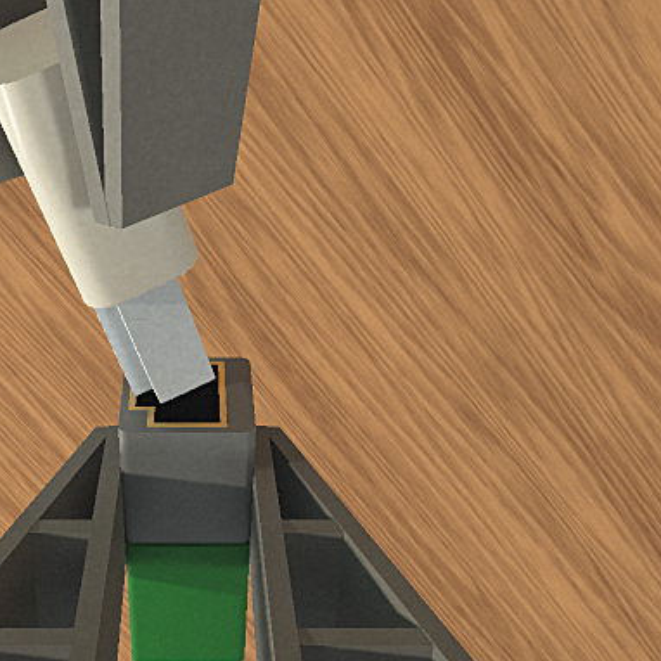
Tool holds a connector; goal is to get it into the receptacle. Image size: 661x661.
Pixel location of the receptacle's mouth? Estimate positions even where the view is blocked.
(187, 392)
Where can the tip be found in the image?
(174, 365)
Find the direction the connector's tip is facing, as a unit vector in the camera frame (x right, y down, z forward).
[0.30, 0.68, 0.67]
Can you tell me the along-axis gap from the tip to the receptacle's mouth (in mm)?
3 mm
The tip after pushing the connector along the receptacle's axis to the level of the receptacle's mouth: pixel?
(174, 389)
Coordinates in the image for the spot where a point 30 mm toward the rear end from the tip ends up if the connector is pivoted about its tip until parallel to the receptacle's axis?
(170, 92)
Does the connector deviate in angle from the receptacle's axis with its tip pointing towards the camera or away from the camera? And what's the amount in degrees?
away, 5.6°
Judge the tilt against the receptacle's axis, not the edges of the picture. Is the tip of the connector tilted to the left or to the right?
The tip is tilted to the right.
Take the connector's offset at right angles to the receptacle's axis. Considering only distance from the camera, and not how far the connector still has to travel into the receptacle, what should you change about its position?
Move it closer to the camera
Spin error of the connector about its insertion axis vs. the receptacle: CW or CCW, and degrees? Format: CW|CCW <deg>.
CCW 17.0
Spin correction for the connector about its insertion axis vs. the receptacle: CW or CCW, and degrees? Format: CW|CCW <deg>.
CW 17.0
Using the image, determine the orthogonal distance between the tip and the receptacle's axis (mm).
2 mm
